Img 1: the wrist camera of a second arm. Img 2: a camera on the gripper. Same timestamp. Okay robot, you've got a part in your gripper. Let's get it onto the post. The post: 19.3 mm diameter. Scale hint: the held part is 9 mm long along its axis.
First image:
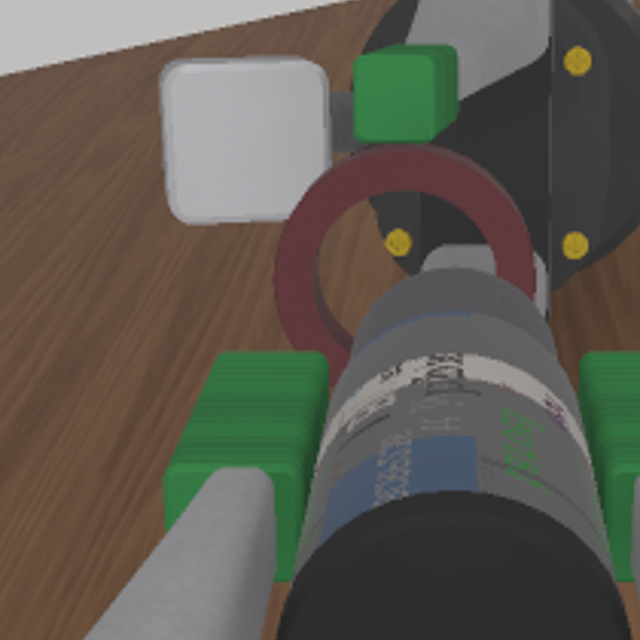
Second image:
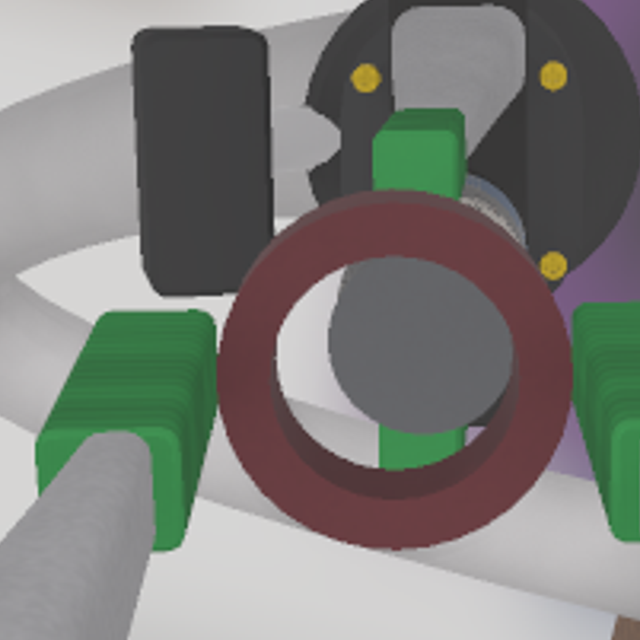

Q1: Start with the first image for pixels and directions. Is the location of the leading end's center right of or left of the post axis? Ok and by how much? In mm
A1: left, 5.4 mm

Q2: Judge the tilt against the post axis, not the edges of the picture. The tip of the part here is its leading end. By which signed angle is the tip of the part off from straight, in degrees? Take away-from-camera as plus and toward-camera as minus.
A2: -4.4°

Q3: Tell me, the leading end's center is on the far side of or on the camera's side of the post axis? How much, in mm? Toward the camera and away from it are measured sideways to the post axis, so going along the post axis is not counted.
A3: camera's side, 0.3 mm
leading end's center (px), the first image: (404, 282)
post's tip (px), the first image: (453, 367)
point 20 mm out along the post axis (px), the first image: (453, 309)
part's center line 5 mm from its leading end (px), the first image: (406, 274)
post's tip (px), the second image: (421, 343)
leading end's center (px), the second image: (394, 355)
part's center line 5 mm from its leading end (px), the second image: (394, 369)
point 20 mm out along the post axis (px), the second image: (409, 391)
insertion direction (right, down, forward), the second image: [0.07, -0.20, 0.98]
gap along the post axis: 29.1 mm
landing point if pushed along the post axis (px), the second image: (415, 291)
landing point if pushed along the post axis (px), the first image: (396, 361)

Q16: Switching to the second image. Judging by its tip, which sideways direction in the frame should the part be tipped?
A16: Right

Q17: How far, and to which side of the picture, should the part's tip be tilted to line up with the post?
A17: 4.4° to the right

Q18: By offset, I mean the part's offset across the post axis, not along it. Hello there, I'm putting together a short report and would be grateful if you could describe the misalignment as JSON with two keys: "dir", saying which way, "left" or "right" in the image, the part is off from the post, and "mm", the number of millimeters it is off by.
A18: {"dir": "left", "mm": 0.7}
